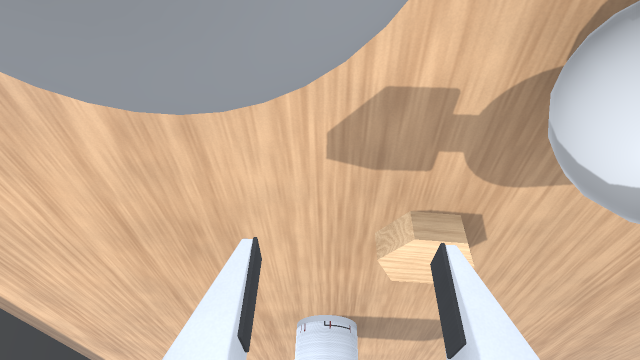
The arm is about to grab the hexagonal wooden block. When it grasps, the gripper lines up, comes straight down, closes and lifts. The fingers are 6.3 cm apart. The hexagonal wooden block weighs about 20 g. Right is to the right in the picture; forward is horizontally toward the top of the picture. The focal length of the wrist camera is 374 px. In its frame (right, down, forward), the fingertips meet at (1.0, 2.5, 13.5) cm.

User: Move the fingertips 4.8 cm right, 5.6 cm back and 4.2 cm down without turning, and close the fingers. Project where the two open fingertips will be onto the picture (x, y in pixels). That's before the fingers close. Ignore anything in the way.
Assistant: (370, 233) and (486, 237)

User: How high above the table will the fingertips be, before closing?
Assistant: 0.5 cm

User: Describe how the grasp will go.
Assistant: It's held firmly, and lifts cleanly.
